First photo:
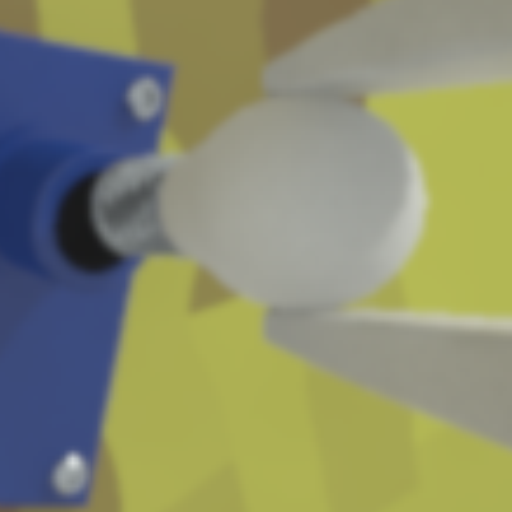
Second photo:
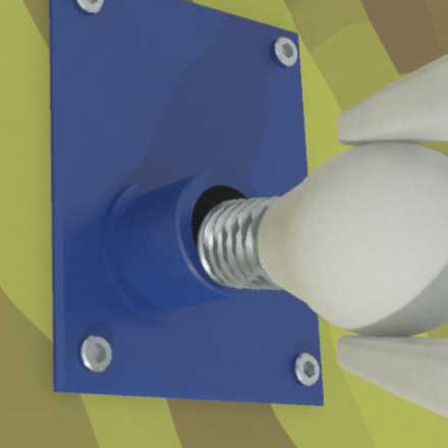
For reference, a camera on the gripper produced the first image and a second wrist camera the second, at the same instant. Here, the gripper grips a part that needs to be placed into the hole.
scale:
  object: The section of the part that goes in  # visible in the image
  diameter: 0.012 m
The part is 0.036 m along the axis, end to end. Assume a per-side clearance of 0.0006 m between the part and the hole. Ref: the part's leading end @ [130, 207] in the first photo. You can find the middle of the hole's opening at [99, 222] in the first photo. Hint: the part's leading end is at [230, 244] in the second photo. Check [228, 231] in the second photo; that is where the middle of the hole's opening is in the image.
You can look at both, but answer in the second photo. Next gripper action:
Swing the part's rear end 9° up in the image and 6° away from the camera, pivoting on its leading end. Move the part 1.7 mm up in the image and 2.9 mm away from the camera. Then push it straight in.
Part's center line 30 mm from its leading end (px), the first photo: [337, 201]
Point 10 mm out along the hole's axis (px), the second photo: [282, 215]
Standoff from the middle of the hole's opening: 2.6 mm
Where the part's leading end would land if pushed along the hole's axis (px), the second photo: [217, 247]
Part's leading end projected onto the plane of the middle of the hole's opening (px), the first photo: [118, 203]
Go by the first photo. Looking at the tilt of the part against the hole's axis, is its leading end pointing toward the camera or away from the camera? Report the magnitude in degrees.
Toward, 1°
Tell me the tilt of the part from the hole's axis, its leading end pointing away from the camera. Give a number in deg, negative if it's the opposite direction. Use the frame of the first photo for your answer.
-1
